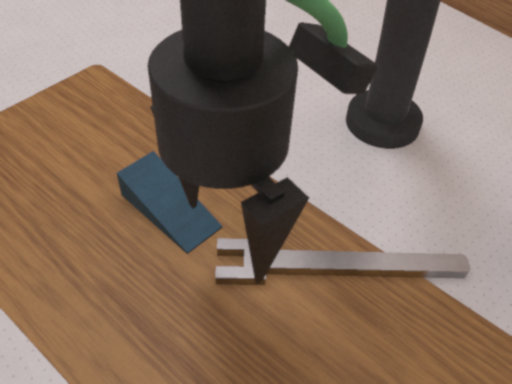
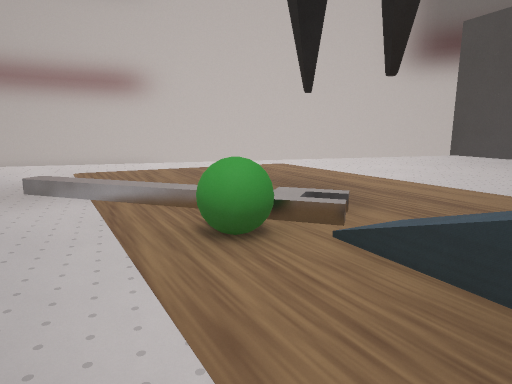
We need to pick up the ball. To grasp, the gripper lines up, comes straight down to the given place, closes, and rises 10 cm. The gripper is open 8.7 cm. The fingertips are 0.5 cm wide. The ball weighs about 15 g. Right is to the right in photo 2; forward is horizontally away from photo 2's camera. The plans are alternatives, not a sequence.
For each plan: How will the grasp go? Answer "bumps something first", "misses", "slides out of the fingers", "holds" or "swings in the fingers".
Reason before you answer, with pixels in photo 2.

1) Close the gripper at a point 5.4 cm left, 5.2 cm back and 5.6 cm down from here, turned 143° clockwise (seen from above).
Open fingertips: (192, 178) and (336, 194)
Their height above the table: 2.1 cm
Way in: clear.
The fingers overlap it by 0.9 cm from their tips.
They meet a corner or a slope.
That's too steep for friction to hold.
Answer: slides out of the fingers

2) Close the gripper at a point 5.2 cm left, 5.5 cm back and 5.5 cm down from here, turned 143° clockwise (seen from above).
Open fingertips: (194, 178) and (341, 194)
Their height above the table: 2.1 cm
Way in: clear.
The fingers overlap it by 0.9 cm from their tips.
They meet a corner or a slope.
That's too steep for friction to hold.
Answer: slides out of the fingers

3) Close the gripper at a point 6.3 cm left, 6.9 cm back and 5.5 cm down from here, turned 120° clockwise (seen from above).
Open fingertips: (148, 185) and (330, 192)
Their height above the table: 2.2 cm
Way in: clear.
The fingers overlap it by 1.5 cm from their tips.
Width at the pads: 3.5 cm
Once gripped, the pads press on it about 15° from head-on.
Weight: about 15 g
Center of mass: (235, 195), 0.2 cm horizontally from the middle of where it's gripped
The pads can hold that.
Answer: holds

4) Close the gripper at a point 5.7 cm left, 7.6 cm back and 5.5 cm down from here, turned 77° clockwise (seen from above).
Open fingertips: (149, 200) and (320, 183)
Their height above the table: 2.2 cm
Way in: clear.
The fingers overlap it by 1.2 cm from their tips.
They meet a corner or a slope.
That's too steep for friction to hold.
Answer: slides out of the fingers

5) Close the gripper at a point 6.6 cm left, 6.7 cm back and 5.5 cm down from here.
Open fingertips: (210, 177) and (262, 208)
Their height above the table: 2.1 cm
Way in: clear.
The fingers overlap it by 1.5 cm from their tips.
Width at the pads: 3.5 cm
Once gripped, the pads press on it about 10° from head-on.
Weight: about 15 g
Center of mass: (235, 195), 0.3 cm horizontally from the middle of where it's gripped
The pads can hold that.
Answer: holds
